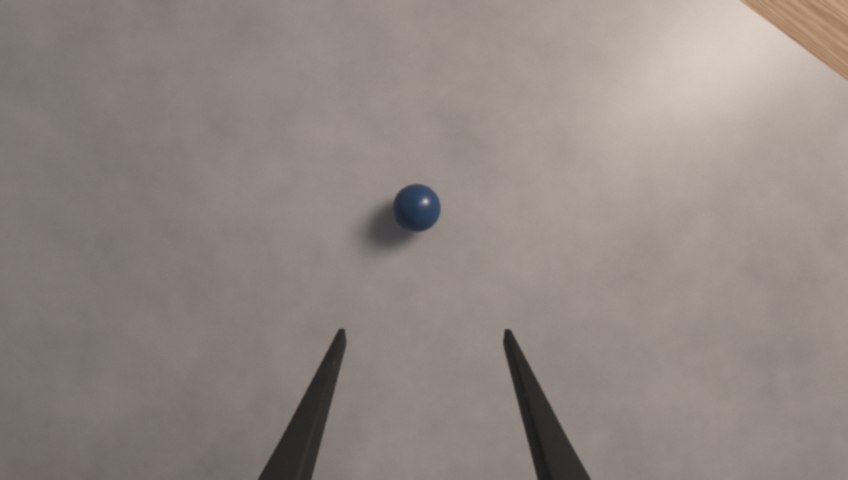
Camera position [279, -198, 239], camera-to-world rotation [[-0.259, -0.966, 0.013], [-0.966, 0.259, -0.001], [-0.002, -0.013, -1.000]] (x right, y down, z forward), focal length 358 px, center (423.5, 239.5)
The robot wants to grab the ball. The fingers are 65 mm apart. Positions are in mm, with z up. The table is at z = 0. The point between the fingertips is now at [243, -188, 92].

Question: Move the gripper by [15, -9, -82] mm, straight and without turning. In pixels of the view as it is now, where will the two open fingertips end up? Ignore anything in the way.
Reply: [382, 275] and [483, 275]

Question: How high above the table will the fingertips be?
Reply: 9 mm

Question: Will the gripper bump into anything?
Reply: No
